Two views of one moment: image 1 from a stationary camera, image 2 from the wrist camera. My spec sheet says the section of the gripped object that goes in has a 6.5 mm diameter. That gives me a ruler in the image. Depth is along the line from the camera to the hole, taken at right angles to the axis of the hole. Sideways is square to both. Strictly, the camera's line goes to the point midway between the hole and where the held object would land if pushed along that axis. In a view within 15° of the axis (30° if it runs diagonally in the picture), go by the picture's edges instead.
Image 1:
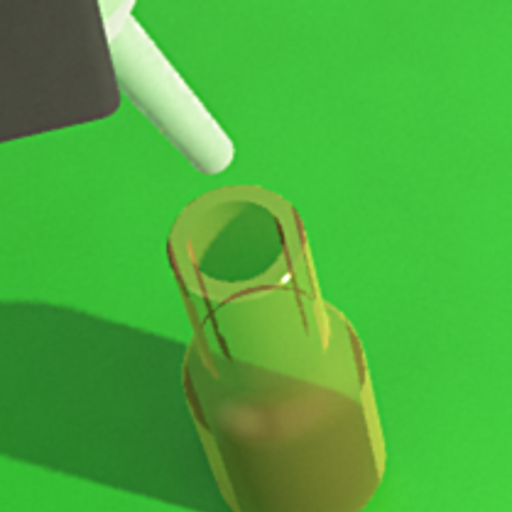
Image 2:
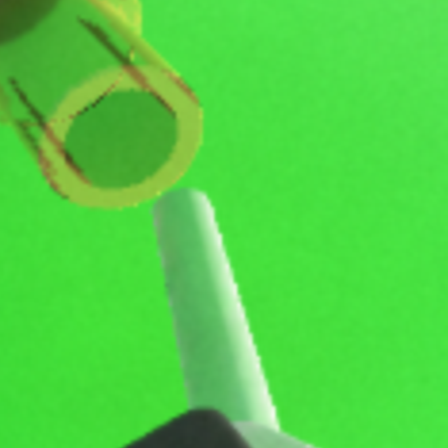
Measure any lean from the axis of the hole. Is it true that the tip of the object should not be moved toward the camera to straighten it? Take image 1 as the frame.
No

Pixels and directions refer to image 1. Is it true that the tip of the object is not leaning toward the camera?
Yes

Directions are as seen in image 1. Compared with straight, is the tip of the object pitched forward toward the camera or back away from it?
The tip is pitched back away from the camera.

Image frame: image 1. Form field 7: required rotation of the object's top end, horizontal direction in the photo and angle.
Right, 14.2°

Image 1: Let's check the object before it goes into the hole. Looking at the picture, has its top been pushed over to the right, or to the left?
Left

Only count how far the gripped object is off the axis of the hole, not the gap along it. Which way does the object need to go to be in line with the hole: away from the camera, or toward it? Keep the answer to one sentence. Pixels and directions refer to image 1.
It needs to go toward the camera.

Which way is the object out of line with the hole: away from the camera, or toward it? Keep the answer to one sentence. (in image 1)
It is out of line away from the camera.

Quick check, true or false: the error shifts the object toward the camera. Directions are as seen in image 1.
False
